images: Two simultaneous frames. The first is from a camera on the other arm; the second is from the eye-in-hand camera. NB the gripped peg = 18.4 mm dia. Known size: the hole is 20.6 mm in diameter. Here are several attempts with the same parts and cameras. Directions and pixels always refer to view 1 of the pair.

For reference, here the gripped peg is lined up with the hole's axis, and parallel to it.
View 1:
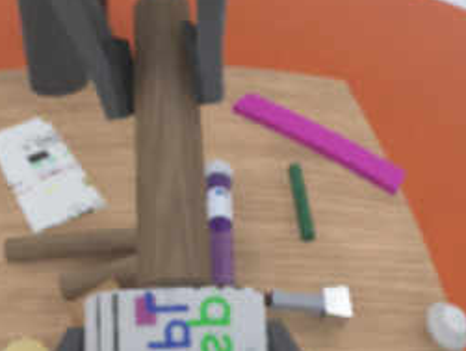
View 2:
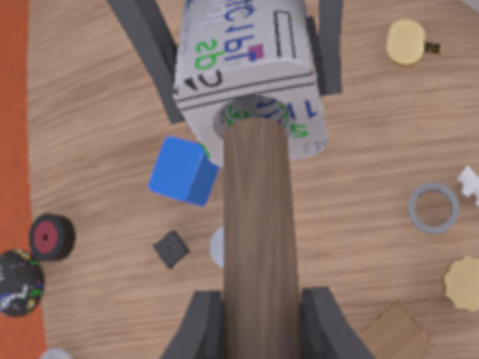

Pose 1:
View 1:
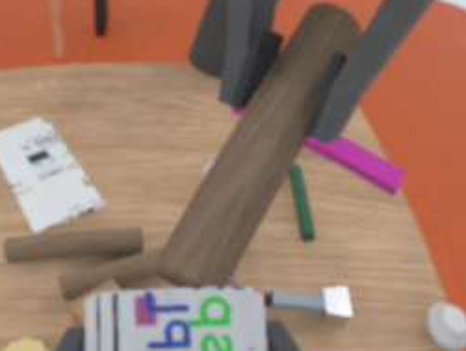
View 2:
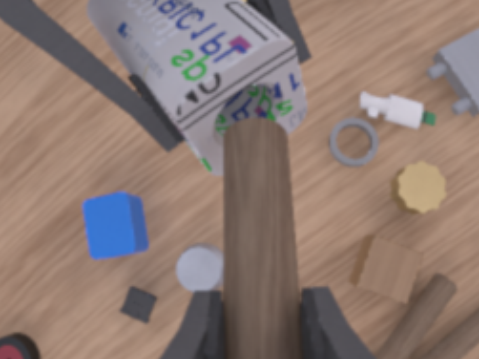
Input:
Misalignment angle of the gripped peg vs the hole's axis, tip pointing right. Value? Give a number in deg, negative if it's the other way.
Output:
-31
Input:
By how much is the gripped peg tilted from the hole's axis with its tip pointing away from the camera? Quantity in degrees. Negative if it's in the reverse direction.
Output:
6
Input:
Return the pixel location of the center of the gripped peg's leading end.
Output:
(183, 287)
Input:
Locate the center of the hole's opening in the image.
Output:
(176, 309)

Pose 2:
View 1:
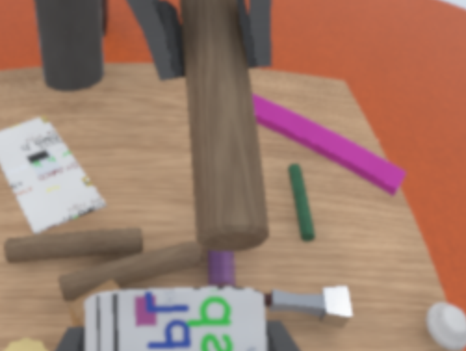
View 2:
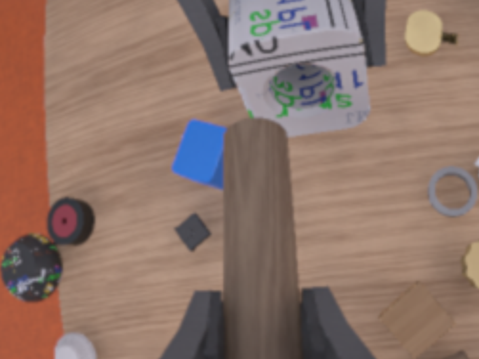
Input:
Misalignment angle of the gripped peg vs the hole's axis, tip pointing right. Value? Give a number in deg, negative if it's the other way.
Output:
0
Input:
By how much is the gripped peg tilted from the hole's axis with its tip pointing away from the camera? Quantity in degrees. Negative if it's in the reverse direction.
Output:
0
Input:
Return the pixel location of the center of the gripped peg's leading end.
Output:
(233, 242)
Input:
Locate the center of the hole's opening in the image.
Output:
(176, 309)

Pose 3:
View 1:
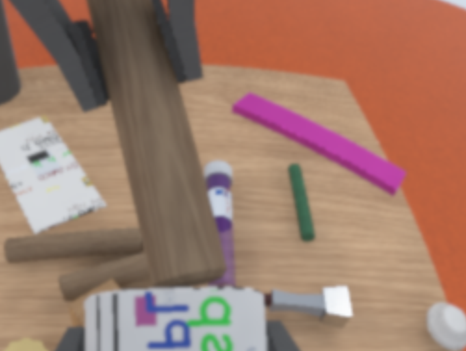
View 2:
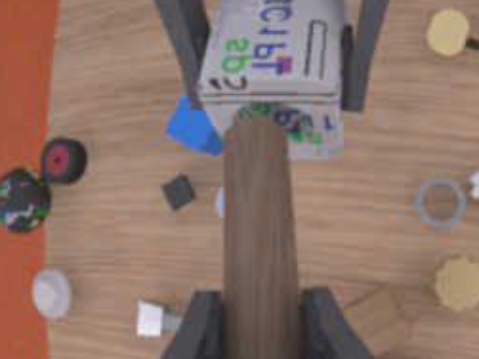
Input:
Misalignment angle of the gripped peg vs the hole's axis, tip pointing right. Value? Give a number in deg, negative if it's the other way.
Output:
10
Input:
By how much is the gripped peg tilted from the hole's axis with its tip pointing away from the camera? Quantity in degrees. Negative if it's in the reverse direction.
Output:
7
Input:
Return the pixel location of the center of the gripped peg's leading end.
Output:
(191, 284)
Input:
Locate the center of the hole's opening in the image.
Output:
(176, 309)

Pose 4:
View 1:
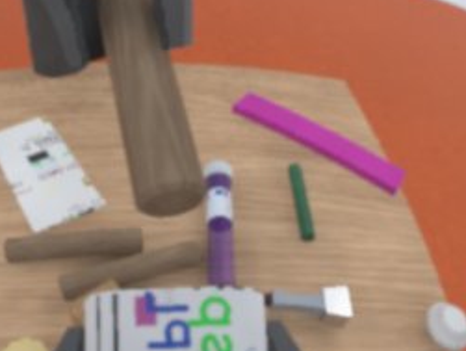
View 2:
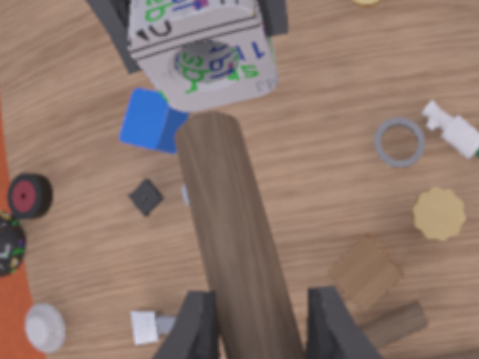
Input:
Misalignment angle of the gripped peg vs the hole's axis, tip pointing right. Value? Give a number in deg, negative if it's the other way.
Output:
9
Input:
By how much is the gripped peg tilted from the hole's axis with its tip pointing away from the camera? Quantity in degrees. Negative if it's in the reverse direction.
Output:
-2
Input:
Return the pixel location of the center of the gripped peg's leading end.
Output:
(172, 204)
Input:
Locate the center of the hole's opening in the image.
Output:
(176, 309)

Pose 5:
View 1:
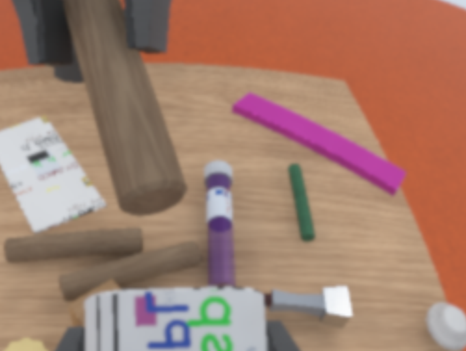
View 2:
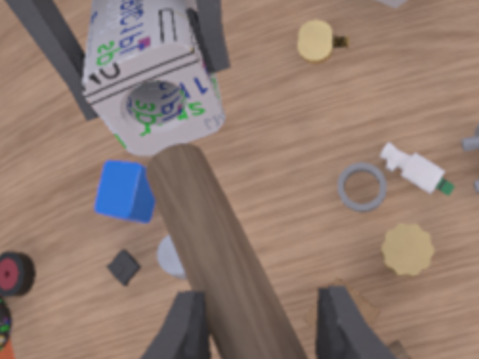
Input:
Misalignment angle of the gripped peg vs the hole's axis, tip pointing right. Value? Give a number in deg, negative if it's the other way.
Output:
13
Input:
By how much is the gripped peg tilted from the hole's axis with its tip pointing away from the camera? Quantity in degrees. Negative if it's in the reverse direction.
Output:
0
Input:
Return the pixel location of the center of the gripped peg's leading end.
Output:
(154, 202)
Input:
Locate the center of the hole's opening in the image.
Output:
(176, 309)
